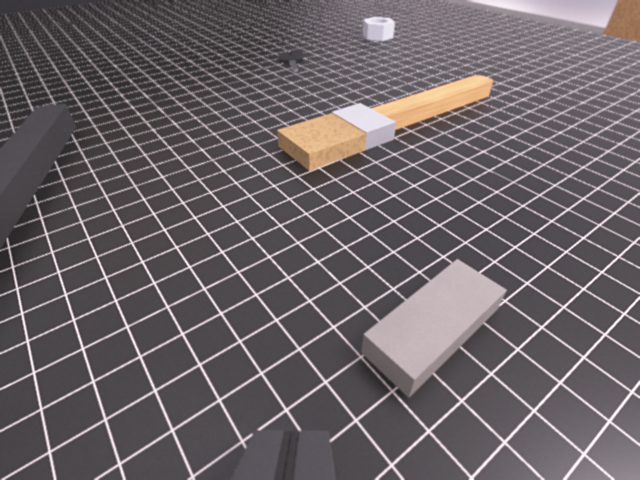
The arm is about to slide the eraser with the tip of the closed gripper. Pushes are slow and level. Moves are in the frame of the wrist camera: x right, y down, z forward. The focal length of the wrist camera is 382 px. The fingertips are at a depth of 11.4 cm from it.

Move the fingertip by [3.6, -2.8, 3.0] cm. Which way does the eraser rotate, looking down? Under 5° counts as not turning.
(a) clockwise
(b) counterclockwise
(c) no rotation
a

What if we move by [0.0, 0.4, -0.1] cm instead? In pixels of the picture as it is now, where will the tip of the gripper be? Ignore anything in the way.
[291, 464]
